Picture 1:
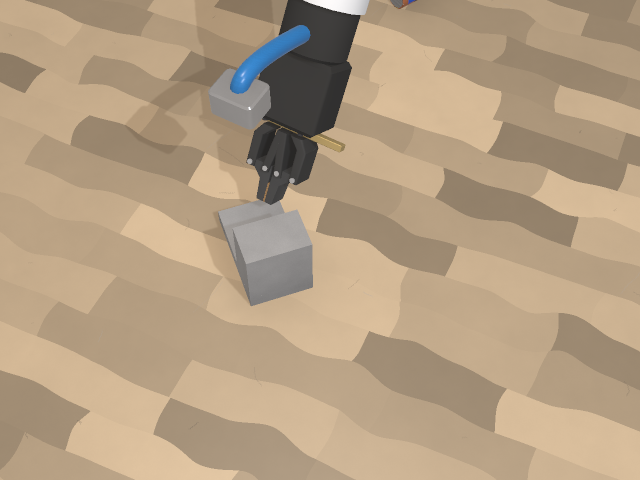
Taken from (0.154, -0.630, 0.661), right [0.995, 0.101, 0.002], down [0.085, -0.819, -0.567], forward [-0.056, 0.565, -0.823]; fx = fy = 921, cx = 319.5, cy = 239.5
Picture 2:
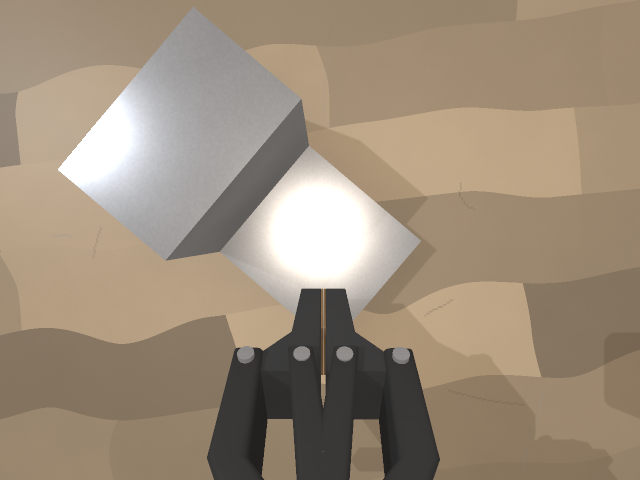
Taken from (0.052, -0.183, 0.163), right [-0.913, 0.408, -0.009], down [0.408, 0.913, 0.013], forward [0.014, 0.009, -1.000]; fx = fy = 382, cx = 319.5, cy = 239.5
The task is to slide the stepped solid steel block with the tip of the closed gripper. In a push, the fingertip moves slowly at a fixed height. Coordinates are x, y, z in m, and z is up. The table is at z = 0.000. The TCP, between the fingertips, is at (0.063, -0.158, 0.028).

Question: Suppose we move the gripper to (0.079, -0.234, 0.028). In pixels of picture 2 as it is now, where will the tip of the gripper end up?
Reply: (194, 131)

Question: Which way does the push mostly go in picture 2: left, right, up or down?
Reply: up

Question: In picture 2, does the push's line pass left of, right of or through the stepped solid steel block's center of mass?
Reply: Left of it

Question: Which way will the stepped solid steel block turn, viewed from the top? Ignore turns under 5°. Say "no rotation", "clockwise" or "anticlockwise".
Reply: clockwise
